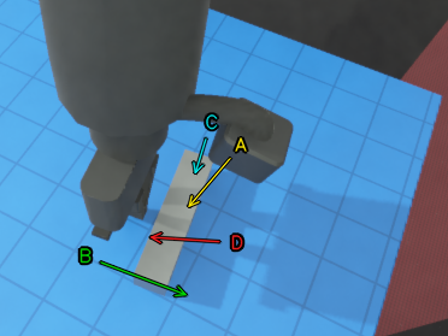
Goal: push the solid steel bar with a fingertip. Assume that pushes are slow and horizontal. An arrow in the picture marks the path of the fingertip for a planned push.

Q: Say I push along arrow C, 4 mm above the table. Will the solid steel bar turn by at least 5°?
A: No.
